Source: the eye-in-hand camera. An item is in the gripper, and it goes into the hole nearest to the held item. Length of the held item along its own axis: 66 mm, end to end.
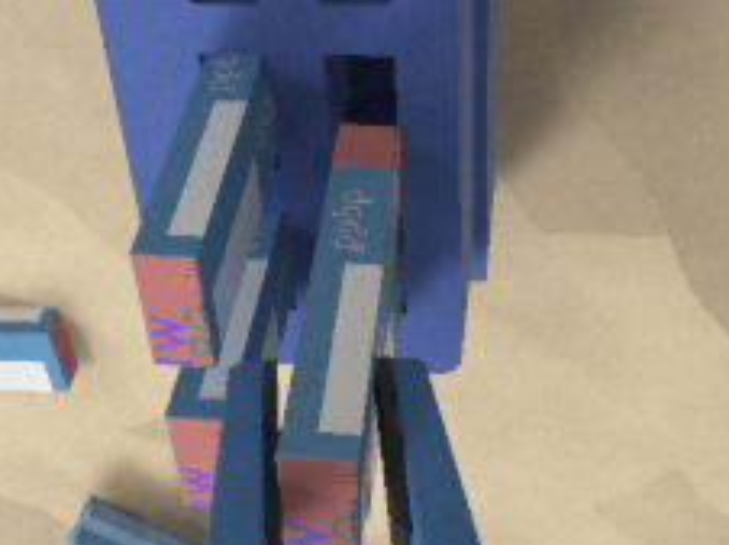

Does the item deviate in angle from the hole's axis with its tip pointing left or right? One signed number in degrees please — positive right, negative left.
-1

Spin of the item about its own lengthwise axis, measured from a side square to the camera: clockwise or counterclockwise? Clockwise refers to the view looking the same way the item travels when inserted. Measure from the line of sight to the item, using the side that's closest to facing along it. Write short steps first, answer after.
Across its tip, its midline runs from x=340, y=180 to x=398, y=183
Square to the camera, that would run from x=340, y=177 to x=398, y=185
So it's rolled about 7° counterclockwise
So: counterclockwise

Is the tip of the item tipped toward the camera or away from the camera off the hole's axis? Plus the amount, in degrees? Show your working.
If it were straight, the item would be seen about 39° from end-on
It's seen about 35° from end-on
Its back end leans 39 - 35 = 4° toward the camera, so its tip points away from the camera
So: 4° away

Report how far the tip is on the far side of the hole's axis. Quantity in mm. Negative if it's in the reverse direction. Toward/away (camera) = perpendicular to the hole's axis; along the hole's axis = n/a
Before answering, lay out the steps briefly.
Tip at x=369, y=181, hole at x=362, y=116
Gap along the axis ≈ 8.5 mm
Pushed straight in, it lands at x=376, y=146
Its miss has a component of 27.2 px away from the camera
Scale that way ≈ 5.37 px/mm
Offset = 27.2 / 5.37 = 5.1 mm
So: 5.1

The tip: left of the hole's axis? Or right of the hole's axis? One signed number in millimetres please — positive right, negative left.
2.9

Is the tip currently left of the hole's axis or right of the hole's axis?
right

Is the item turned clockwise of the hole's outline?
Yes.

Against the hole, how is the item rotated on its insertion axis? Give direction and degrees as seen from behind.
Clockwise 3°
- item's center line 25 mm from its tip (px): x=353, y=288
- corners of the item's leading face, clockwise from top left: x=339, y=123, x=400, y=125, x=397, y=236, x=340, y=233
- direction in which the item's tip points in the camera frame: [0.15, -0.61, 0.78]
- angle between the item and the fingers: 9°
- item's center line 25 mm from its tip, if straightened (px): x=346, y=297
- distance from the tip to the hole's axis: 5.9 mm
